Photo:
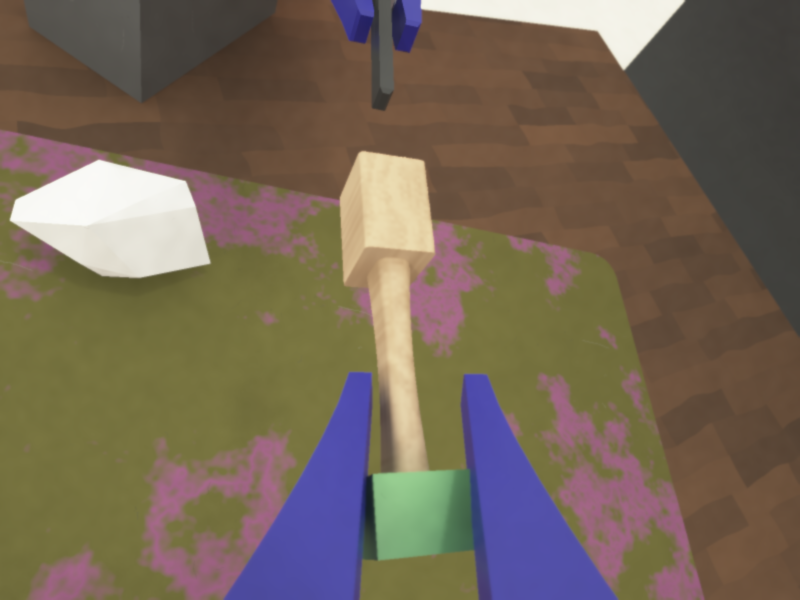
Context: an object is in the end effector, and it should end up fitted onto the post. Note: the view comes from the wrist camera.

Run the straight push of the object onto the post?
No. Tilt the object's rear end 3° to the left and 2° nearer to the camera, pivoting on its leading end. Move the object 0.0009 m to the right and 0.0039 m nearer to the camera. Then push it straight on.
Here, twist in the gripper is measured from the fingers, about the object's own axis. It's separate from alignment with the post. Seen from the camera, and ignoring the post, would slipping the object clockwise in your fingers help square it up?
No
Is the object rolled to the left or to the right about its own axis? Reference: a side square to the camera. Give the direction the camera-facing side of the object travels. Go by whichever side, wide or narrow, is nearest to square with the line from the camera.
Right
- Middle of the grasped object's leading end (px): (380,180)
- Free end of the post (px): (382,101)
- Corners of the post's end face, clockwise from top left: (382,92), (389,94), (382,110), (376,109)
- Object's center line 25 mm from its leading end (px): (388,276)
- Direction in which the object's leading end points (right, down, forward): [-0.08, -0.92, 0.39]
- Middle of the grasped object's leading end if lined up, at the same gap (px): (384,169)
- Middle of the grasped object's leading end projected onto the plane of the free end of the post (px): (379,113)
